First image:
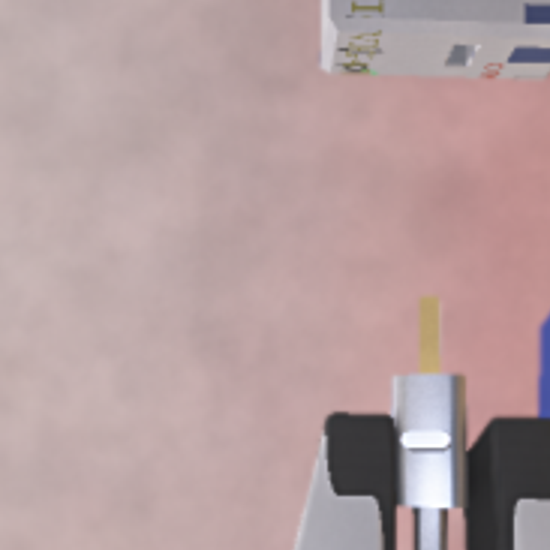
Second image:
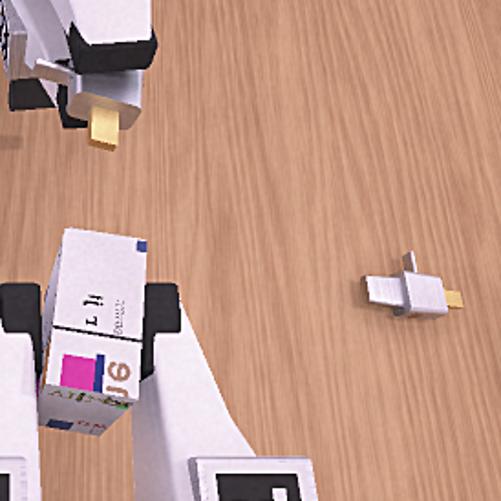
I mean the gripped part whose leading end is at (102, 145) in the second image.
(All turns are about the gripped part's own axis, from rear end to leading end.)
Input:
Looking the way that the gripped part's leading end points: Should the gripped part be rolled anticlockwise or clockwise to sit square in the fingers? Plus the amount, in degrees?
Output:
Clockwise, 12°
